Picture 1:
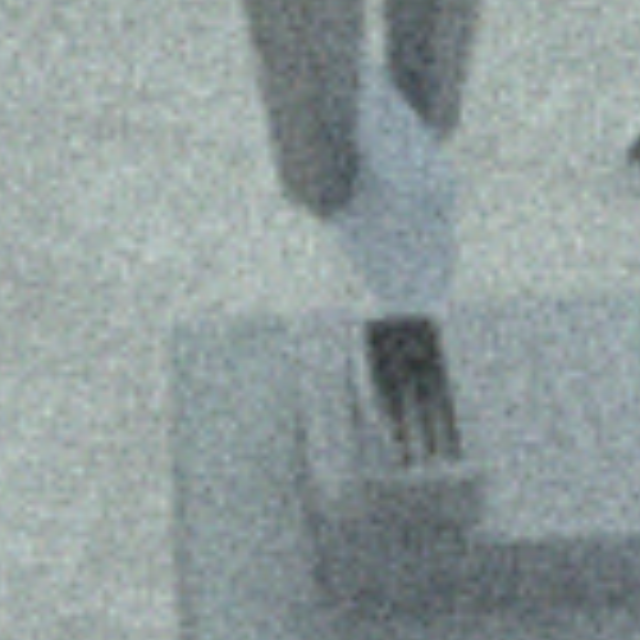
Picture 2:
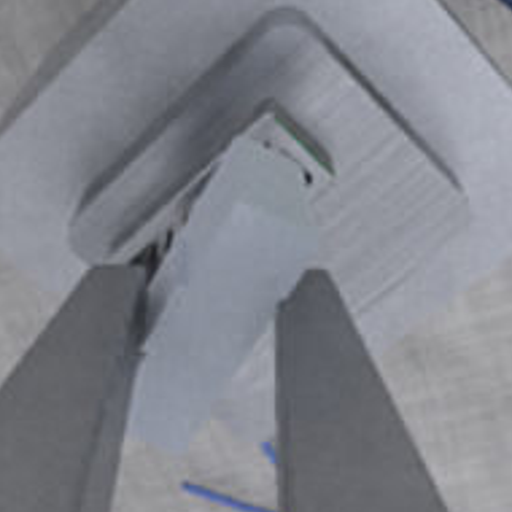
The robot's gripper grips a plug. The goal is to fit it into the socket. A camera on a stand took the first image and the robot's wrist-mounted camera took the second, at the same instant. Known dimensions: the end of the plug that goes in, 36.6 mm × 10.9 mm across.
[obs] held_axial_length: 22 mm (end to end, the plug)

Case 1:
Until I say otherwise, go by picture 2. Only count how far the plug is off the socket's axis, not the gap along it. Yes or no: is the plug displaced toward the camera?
Yes
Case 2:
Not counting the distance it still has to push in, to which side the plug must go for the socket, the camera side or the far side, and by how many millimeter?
To the far side, 8 mm.
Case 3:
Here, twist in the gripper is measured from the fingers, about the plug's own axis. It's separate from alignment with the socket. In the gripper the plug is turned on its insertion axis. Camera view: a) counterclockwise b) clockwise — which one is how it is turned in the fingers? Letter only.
b
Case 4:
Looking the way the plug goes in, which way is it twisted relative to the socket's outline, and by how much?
Counterclockwise, 17°
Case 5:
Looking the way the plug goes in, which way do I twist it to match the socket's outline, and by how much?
Clockwise, 17°
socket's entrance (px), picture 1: (411, 389)
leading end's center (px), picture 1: (373, 241)
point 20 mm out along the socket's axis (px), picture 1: (412, 282)
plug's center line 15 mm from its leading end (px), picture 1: (376, 159)
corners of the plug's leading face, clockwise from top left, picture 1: (295, 184), (361, 170), (454, 302), (386, 316)
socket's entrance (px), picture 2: (215, 225)
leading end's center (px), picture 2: (211, 250)
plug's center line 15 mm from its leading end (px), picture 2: (208, 306)
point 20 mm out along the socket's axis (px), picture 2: (210, 283)
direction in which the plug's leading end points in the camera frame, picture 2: [-0.05, -0.52, 0.85]
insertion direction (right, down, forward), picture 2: [-0.03, -0.50, 0.87]
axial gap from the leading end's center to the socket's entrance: 24 mm
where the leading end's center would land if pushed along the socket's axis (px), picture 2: (218, 183)
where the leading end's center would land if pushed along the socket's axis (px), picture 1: (373, 368)
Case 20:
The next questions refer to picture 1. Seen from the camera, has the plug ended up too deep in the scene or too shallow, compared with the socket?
Too deep
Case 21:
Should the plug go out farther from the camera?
No
